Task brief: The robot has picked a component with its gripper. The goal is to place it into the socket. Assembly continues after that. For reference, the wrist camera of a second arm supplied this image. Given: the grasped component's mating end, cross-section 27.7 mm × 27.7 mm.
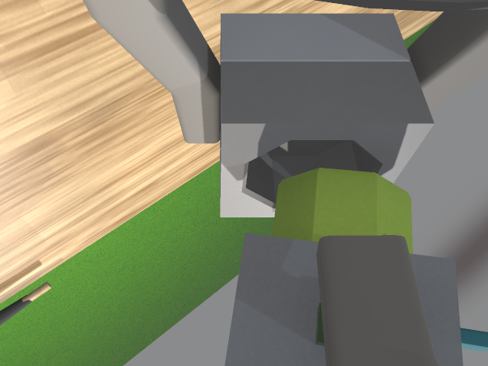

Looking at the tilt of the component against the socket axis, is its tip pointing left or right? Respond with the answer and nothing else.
right
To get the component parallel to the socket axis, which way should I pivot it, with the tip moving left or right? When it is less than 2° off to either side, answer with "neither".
left
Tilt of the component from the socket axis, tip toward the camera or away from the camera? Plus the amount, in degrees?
toward, 4°
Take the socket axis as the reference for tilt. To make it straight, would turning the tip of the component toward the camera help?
No
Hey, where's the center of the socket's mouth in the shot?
[308, 178]
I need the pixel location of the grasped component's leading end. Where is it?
[340, 195]
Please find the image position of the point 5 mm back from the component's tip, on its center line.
[339, 215]
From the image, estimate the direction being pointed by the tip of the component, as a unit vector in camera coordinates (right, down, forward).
[0.18, -0.88, 0.44]
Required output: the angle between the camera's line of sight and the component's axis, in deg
67°
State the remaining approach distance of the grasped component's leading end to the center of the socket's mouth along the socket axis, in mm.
4.6 mm
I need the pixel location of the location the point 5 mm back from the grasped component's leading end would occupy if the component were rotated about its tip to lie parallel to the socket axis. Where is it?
[343, 215]
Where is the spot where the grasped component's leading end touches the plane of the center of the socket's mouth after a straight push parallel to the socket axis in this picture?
[336, 178]
